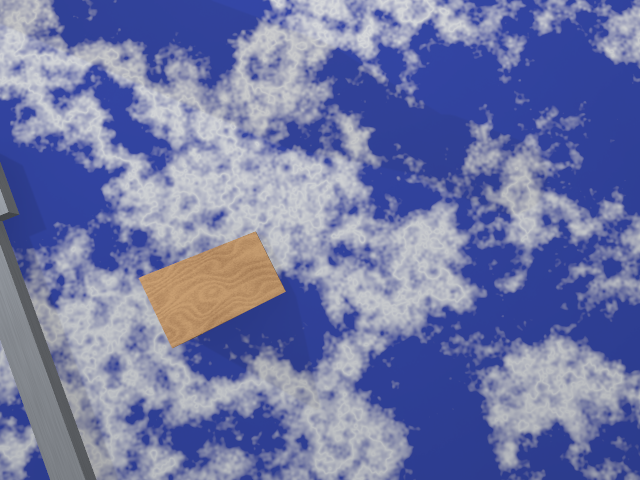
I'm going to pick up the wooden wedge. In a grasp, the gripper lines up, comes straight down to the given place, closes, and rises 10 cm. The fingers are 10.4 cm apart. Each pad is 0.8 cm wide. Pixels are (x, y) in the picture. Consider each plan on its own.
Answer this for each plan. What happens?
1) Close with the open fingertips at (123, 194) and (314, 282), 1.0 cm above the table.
It slips out of the fingers as they lift.
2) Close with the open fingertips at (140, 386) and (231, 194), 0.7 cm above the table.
It slips out as the fingers close.
